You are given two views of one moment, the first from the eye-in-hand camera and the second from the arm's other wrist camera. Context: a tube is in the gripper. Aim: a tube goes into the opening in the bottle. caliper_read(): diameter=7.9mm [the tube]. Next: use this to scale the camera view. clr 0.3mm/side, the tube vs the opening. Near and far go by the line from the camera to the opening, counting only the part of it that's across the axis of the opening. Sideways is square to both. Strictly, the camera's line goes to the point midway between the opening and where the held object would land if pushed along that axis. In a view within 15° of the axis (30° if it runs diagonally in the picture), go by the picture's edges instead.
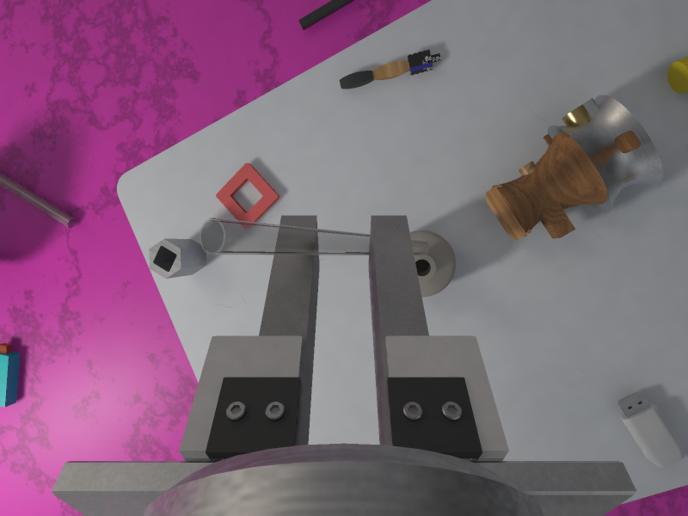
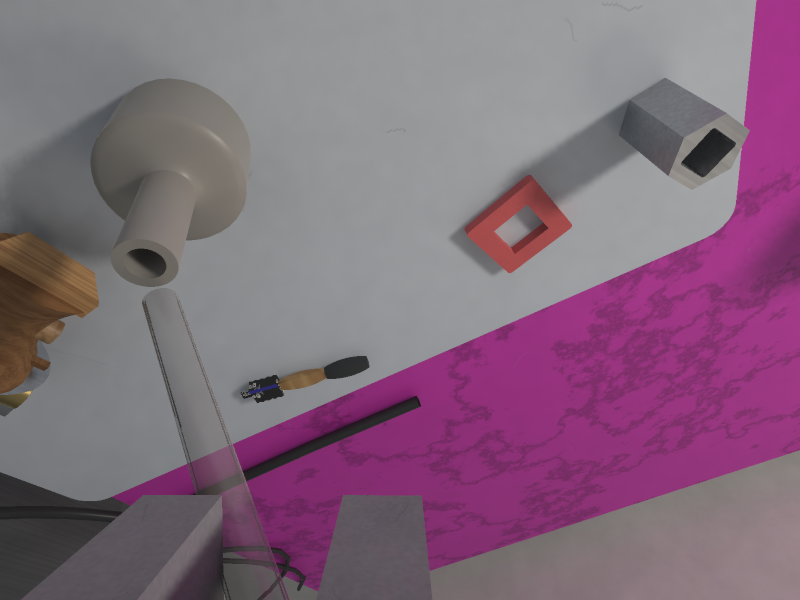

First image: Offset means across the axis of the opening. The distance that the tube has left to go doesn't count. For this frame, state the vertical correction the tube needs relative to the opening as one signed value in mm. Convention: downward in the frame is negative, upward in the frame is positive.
-10.2 mm
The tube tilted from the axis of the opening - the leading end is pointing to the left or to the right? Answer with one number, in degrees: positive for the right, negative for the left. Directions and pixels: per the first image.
20
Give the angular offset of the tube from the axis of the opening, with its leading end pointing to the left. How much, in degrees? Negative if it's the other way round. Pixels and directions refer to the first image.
-20
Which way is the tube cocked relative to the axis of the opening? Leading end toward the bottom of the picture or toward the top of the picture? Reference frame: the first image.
down
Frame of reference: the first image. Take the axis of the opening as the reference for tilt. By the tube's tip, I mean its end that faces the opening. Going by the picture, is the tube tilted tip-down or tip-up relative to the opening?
tip-down
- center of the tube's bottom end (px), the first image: (421, 247)
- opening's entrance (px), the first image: (422, 267)
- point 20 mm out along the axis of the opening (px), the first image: (422, 270)
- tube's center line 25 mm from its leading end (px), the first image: (402, 246)
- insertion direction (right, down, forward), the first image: [0.18, -0.04, 0.98]
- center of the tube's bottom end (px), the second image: (161, 301)
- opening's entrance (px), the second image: (145, 263)
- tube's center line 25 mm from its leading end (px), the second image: (185, 377)
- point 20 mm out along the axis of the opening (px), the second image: (123, 328)
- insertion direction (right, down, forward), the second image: [-0.18, -0.67, 0.72]
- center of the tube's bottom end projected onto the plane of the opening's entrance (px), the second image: (162, 297)
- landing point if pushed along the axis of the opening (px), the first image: (421, 247)
